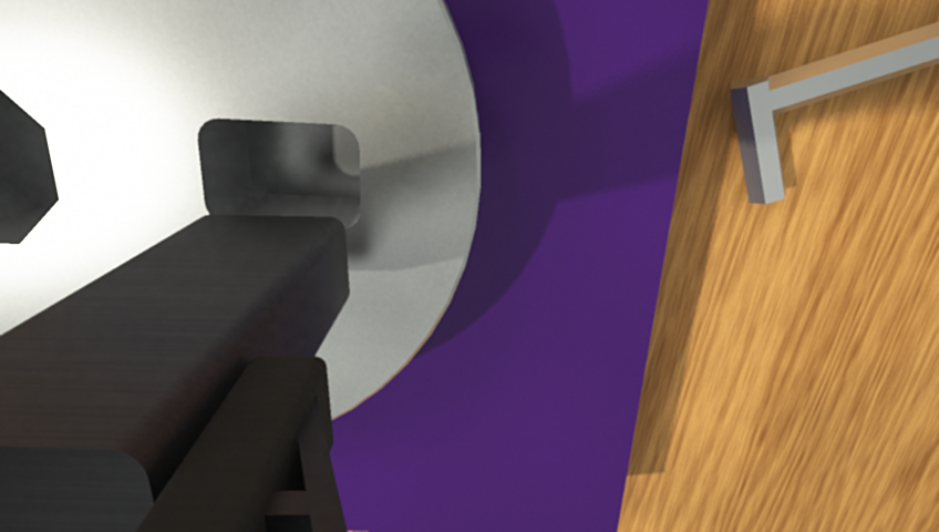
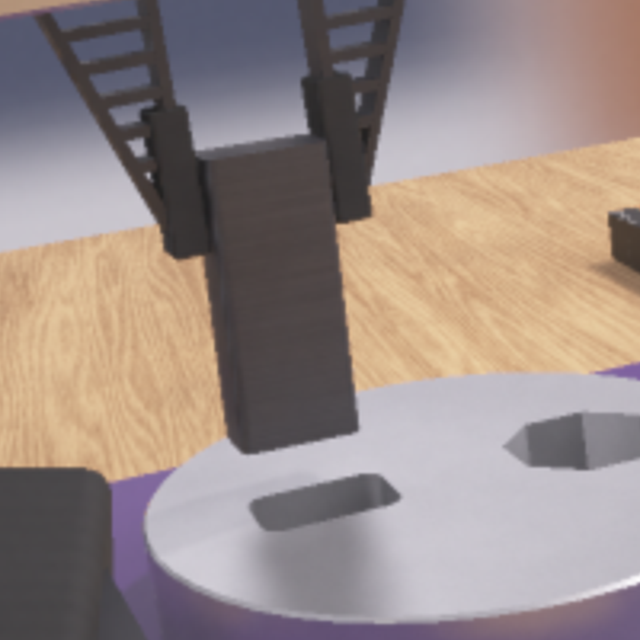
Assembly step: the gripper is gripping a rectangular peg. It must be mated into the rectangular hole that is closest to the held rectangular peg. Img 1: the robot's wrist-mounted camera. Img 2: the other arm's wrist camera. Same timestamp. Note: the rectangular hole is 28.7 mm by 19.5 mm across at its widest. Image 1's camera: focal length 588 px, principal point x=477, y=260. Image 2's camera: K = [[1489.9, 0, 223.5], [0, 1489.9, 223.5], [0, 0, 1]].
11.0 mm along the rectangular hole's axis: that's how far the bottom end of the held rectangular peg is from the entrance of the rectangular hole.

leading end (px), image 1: x=274, y=260
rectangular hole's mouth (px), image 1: x=280, y=175
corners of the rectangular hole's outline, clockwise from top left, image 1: x=194, y=117, x=359, y=125, x=361, y=230, x=206, y=223
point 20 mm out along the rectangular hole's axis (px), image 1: x=239, y=204
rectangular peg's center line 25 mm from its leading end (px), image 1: x=207, y=326
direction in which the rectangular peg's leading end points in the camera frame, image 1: [0.03, -0.34, 0.94]
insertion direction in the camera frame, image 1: [-0.01, -0.35, 0.94]
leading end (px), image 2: x=292, y=433
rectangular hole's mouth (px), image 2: x=323, y=501
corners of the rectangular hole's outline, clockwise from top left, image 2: x=243, y=501, x=376, y=470, x=407, y=501, x=265, y=535
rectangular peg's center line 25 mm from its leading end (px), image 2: x=277, y=315
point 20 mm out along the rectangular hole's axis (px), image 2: x=308, y=406
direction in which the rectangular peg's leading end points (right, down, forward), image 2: [0.13, 0.98, 0.18]
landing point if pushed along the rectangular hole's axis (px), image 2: x=300, y=483
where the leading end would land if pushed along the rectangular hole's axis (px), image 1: x=293, y=240
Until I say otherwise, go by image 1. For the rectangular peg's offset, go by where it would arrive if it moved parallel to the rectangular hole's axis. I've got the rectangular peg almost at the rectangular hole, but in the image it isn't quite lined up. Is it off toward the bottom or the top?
bottom
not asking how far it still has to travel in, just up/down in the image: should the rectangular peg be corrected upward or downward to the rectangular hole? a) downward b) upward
b
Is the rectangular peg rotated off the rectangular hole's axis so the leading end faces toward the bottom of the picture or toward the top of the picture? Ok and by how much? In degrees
0°
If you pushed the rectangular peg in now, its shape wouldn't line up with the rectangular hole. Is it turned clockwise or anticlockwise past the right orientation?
It's turned anticlockwise past it.
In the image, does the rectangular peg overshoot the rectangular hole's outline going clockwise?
No.
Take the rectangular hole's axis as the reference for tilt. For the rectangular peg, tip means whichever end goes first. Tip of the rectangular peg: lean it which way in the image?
Left
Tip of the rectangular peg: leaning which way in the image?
Right
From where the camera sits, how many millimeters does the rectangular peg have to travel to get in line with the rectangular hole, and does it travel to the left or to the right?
0.9 mm, to the left
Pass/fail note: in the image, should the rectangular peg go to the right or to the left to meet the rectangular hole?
To the left
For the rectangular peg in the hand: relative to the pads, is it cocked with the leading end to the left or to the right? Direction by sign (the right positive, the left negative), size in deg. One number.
3
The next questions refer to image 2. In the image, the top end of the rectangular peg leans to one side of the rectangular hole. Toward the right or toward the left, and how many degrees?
Toward the right, 2°
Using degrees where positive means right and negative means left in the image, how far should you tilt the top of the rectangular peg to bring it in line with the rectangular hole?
-2°
